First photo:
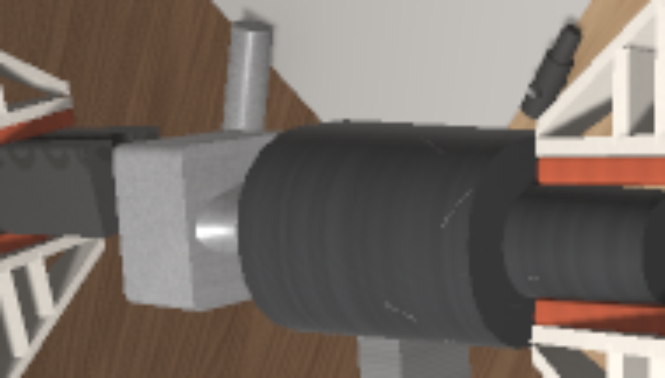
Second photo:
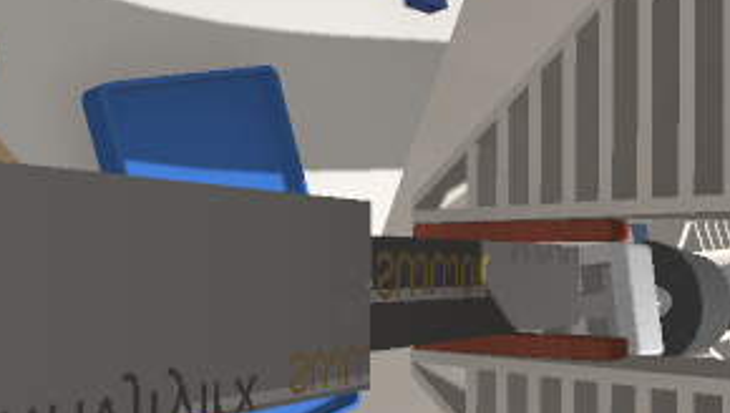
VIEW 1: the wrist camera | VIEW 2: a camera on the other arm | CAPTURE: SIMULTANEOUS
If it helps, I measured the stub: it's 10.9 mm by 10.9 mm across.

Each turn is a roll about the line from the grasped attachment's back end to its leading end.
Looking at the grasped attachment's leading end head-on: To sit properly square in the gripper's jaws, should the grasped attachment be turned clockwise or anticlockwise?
anticlockwise

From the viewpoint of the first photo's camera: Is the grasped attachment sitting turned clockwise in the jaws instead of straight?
no
